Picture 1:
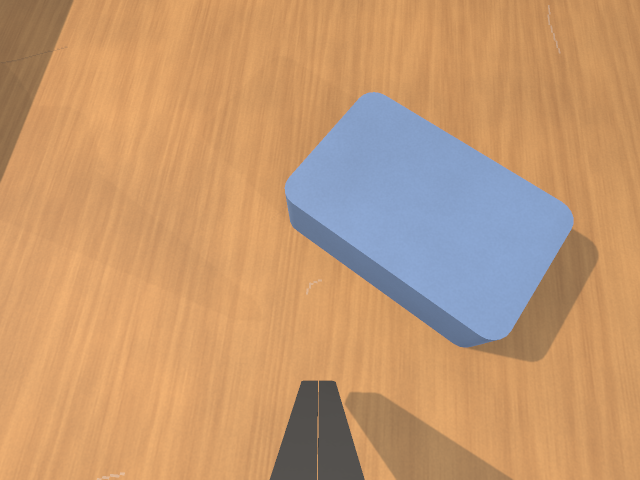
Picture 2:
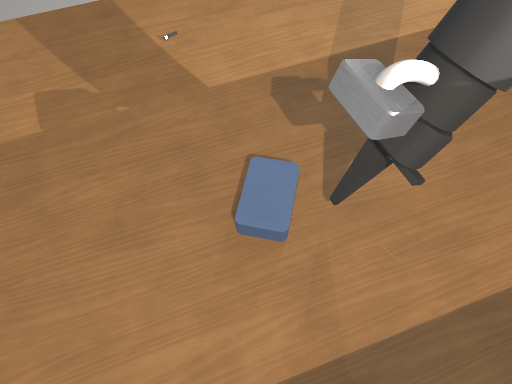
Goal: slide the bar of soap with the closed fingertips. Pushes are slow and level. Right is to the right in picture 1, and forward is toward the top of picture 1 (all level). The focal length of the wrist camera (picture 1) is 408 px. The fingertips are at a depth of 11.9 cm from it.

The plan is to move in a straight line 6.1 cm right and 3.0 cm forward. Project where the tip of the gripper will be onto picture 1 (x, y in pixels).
[510, 285]

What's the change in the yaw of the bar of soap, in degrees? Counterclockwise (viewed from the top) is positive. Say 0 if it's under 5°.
26
